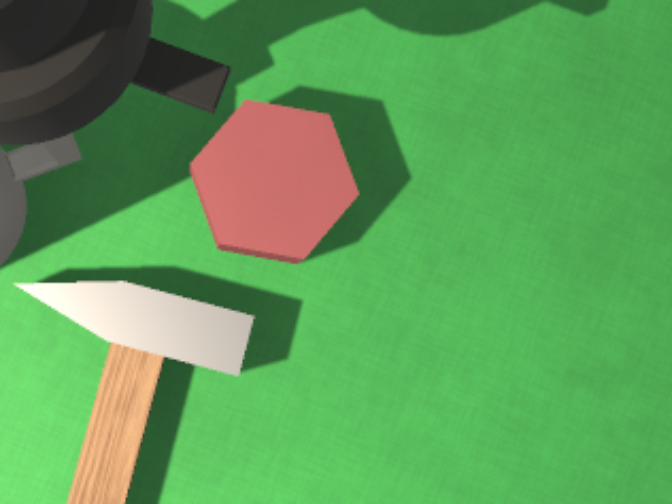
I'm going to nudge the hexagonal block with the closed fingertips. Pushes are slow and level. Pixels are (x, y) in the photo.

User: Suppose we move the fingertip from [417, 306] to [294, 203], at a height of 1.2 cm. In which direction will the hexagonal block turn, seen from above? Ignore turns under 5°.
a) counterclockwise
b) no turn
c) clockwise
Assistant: b
